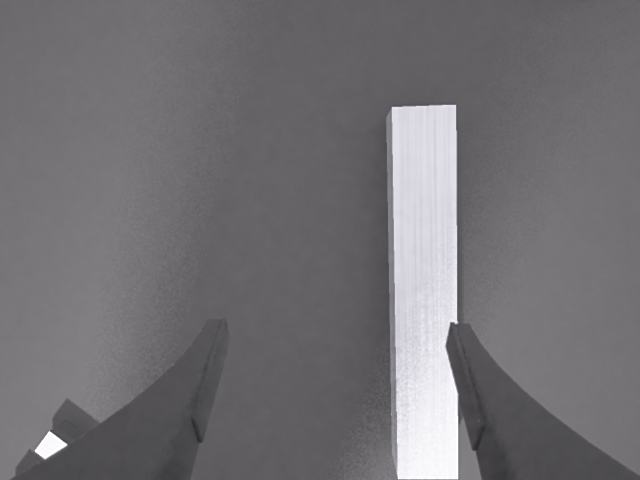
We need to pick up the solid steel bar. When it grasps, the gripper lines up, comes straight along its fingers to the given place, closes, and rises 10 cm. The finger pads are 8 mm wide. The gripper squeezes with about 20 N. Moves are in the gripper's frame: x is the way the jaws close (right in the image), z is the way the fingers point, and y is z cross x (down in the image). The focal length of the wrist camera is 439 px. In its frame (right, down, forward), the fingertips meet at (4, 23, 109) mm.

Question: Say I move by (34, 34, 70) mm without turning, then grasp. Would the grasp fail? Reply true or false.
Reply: false
